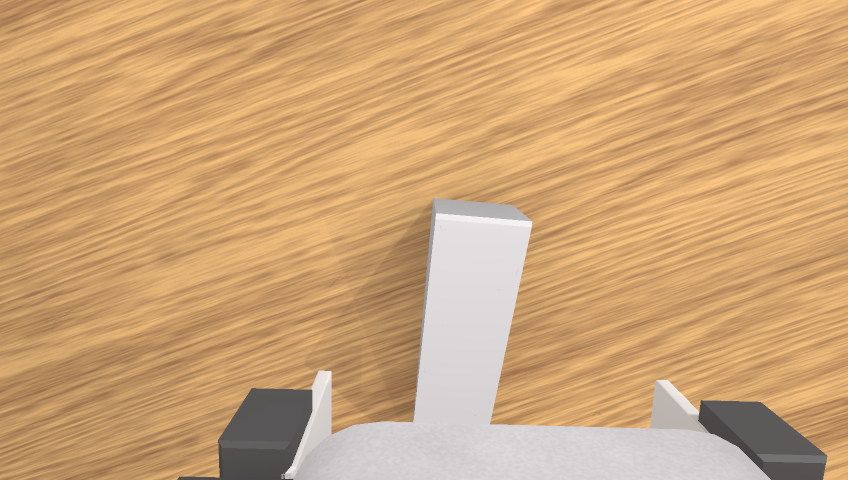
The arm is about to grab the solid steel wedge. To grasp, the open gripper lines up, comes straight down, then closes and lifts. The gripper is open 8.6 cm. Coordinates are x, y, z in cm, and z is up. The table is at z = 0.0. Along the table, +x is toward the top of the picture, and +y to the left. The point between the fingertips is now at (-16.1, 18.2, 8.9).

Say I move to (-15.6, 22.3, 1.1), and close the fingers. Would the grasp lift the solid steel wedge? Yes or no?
No

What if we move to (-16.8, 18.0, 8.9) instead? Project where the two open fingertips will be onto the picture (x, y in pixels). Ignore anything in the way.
(339, 425) and (654, 433)

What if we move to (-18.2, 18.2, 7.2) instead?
(342, 441) and (623, 449)

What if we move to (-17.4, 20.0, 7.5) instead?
(280, 421) and (570, 428)

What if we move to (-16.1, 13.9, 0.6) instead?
(468, 307) and (676, 313)

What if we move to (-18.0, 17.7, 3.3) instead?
(369, 378) and (600, 385)

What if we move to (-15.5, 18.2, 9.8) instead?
(325, 400) and (667, 409)

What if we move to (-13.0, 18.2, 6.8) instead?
(338, 273) and (630, 282)
